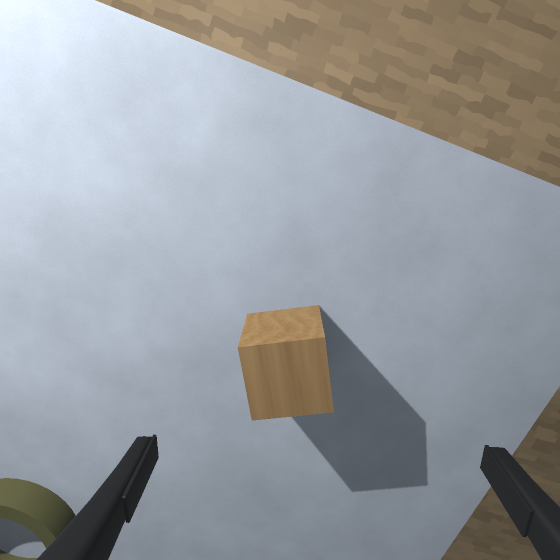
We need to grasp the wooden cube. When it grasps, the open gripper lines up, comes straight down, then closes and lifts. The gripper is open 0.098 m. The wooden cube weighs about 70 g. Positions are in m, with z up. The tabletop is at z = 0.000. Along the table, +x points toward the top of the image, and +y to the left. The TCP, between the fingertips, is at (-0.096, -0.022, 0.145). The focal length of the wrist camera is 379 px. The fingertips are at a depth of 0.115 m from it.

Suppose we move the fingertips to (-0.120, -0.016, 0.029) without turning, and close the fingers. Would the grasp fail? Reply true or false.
false

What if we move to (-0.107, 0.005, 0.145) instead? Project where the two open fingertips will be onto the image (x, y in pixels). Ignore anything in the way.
(77, 473) and (388, 483)

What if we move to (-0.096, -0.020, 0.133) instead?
(164, 419) and (458, 428)
